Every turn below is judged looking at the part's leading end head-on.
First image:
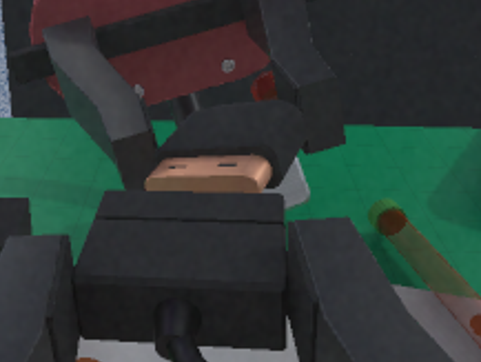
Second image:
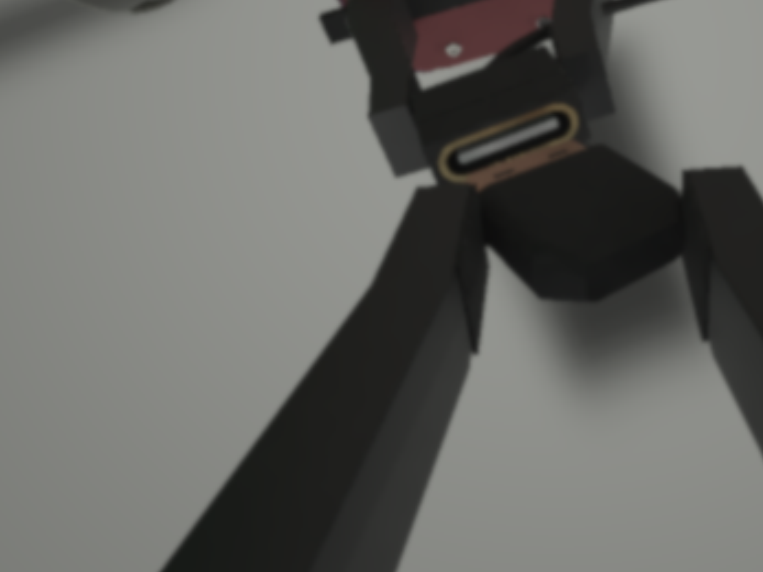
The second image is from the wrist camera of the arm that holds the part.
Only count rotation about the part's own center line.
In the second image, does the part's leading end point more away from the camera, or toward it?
Away
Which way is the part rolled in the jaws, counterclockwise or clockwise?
Counterclockwise
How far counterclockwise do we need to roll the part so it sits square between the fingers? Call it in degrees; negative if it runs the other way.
-2.8
